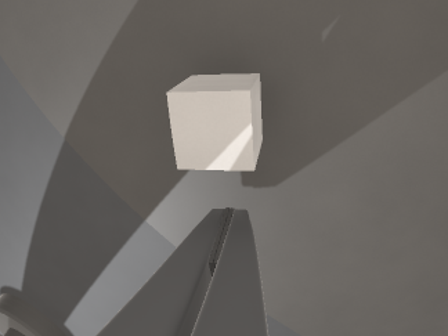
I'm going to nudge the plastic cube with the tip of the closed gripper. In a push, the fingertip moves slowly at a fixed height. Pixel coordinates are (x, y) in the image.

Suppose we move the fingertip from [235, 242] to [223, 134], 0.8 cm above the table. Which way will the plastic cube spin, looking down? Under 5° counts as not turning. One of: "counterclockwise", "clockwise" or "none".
none
